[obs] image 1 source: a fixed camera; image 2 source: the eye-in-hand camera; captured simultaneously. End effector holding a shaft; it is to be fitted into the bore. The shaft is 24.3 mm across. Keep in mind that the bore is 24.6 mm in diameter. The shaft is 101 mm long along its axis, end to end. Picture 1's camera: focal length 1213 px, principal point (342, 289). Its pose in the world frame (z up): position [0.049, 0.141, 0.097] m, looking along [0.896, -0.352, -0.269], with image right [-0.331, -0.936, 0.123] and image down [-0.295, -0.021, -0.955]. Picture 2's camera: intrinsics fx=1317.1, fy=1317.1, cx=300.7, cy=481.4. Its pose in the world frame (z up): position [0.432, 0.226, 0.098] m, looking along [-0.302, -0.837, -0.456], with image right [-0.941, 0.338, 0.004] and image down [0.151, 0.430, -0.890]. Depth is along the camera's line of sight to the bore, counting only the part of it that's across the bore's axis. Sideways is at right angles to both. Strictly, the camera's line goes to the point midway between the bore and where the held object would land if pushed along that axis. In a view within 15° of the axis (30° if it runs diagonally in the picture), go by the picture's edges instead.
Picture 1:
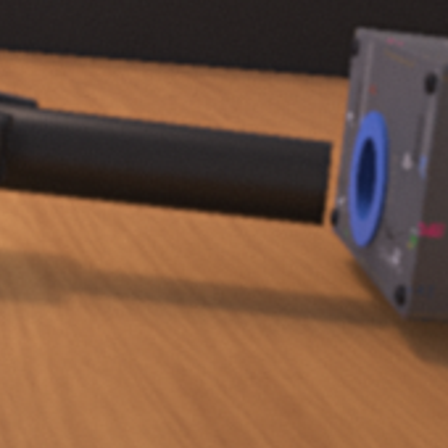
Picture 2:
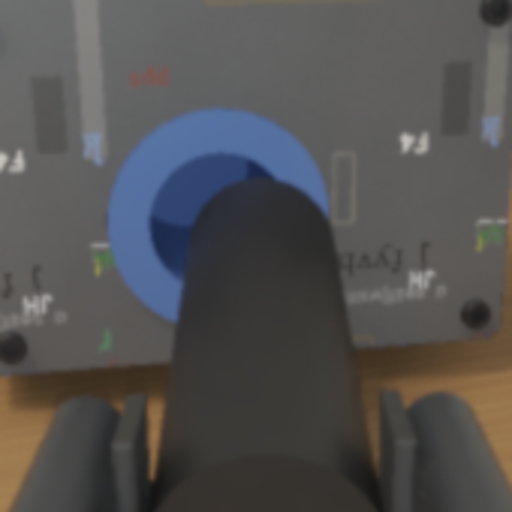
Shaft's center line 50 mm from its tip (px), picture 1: (150, 164)
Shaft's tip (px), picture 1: (327, 184)

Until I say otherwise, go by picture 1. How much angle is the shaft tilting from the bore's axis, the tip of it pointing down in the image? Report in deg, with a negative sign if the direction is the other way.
2

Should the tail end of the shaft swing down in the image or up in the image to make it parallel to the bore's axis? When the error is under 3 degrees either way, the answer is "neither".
neither
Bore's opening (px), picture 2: (220, 224)
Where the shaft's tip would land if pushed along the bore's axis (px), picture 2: (248, 230)
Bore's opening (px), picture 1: (365, 179)

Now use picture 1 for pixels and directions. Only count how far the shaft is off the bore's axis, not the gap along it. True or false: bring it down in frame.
False
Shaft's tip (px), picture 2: (261, 250)
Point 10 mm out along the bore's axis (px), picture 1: (332, 176)

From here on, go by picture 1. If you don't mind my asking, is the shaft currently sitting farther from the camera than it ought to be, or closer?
closer

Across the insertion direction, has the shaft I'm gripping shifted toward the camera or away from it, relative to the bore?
It has shifted toward the camera.
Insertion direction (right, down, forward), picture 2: [-0.21, -0.45, 0.87]
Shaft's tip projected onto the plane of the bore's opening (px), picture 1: (369, 187)
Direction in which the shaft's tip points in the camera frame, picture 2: [-0.03, -0.46, 0.89]
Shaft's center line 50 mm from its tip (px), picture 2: (263, 365)

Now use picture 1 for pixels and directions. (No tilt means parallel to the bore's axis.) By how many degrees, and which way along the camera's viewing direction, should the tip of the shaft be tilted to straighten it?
10° away from the camera

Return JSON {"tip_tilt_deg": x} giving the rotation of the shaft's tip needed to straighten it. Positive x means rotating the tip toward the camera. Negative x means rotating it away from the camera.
{"tip_tilt_deg": -10}
